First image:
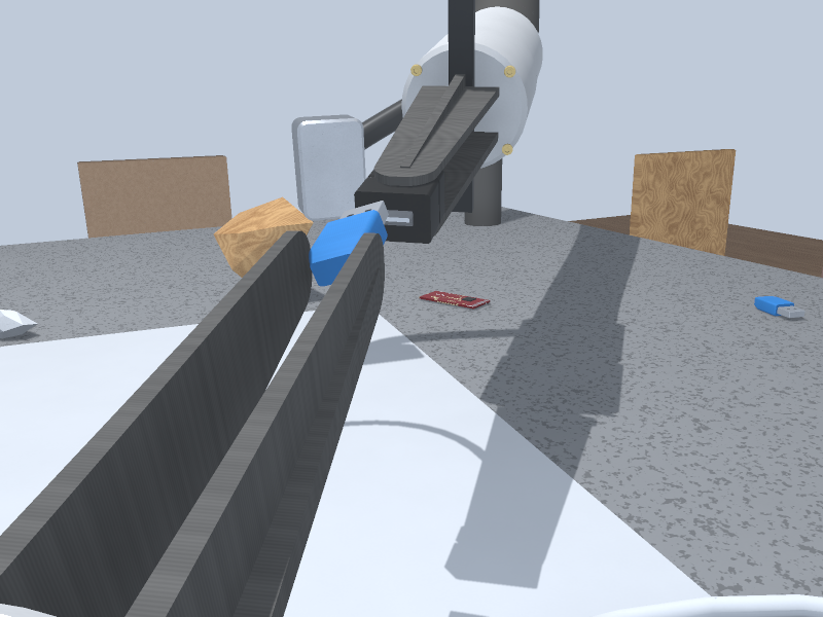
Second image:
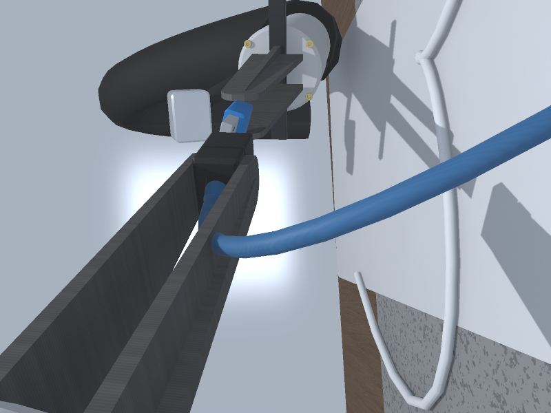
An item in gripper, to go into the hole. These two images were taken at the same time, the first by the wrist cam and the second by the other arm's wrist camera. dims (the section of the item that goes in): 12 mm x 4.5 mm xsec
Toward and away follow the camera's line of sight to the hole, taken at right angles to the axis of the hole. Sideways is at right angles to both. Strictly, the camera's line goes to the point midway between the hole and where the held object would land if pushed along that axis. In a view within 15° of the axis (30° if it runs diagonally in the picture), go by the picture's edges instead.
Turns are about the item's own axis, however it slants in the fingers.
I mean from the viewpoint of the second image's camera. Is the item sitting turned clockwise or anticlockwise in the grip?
clockwise
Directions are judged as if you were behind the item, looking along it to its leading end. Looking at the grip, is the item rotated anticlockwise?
yes
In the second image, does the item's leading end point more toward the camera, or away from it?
toward
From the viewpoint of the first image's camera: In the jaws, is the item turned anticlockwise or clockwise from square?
anticlockwise
